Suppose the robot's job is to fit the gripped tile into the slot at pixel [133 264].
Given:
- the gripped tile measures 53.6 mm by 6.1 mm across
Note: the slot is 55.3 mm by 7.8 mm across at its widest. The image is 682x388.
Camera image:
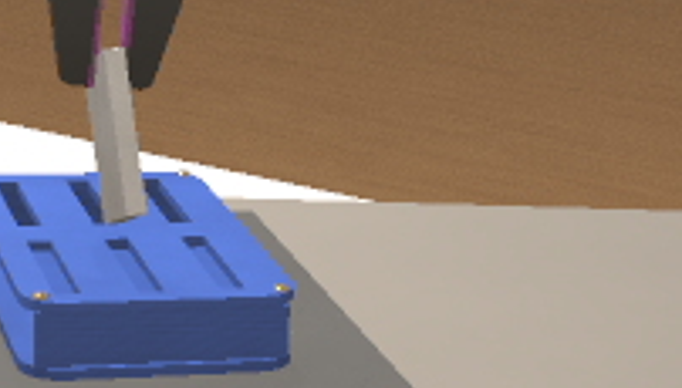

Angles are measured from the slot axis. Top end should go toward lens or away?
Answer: toward
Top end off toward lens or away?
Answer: away
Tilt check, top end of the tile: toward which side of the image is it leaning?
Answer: Left
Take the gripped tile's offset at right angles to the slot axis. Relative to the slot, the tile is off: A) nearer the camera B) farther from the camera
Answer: B
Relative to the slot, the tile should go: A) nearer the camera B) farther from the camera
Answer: A
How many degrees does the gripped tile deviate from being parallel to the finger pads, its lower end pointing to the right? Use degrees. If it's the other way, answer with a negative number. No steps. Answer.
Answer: 9.6
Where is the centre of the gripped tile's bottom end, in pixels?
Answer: (124, 219)
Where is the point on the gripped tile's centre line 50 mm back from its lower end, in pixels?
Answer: (102, 58)
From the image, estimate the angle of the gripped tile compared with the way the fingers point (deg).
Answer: 23.5°
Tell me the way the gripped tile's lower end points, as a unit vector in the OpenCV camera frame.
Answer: [0.14, 0.99, -0.02]
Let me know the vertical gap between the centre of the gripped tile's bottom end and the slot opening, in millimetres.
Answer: 10.8 mm
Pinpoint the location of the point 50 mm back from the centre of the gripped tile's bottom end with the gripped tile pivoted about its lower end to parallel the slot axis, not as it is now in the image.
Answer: (130, 60)
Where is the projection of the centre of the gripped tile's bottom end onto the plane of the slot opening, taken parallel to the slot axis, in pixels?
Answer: (123, 253)
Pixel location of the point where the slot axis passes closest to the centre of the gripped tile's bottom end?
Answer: (134, 230)
